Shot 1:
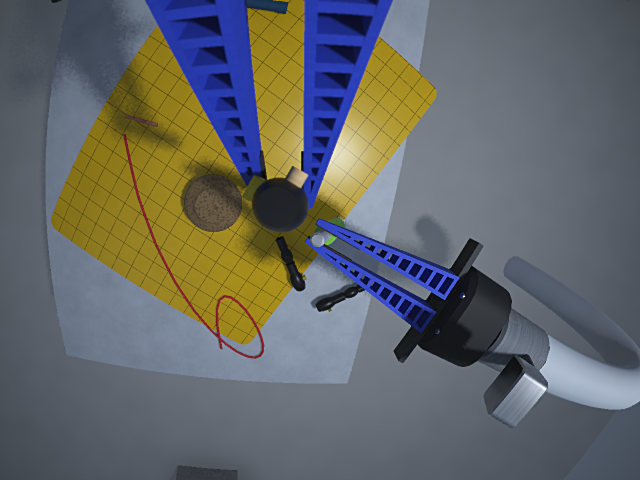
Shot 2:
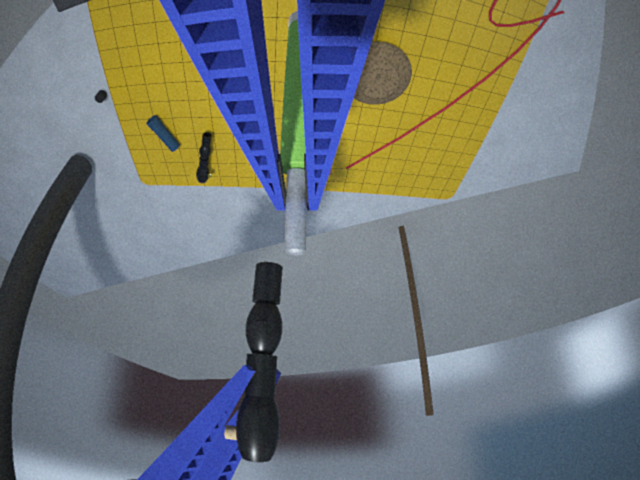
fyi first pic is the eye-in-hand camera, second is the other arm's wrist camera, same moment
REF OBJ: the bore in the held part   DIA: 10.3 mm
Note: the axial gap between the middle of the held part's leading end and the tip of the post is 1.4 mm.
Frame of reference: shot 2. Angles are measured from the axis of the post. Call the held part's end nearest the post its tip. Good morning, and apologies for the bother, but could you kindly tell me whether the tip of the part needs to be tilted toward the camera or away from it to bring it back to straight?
Toward

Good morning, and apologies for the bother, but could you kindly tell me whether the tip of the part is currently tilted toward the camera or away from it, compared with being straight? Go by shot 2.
Away

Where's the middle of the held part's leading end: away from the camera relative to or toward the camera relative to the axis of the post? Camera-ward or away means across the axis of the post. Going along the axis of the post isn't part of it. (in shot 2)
Away

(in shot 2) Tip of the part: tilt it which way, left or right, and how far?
3° to the left

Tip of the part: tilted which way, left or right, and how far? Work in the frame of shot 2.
3° to the right

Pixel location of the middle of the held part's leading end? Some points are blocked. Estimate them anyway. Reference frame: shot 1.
(291, 196)

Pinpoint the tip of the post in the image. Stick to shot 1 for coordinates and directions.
(316, 240)

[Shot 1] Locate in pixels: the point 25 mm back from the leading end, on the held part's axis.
(289, 198)

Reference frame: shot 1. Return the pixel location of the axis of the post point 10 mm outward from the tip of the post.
(314, 241)

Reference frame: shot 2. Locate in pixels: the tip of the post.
(295, 253)

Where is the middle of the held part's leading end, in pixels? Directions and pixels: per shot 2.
(269, 266)

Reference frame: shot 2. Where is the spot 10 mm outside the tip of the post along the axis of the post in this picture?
(294, 276)

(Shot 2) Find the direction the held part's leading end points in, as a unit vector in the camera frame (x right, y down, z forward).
[0.04, -0.92, 0.39]

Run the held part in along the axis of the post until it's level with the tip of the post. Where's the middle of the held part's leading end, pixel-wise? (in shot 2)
(269, 263)

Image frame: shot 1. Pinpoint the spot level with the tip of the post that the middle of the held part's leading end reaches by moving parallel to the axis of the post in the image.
(292, 196)
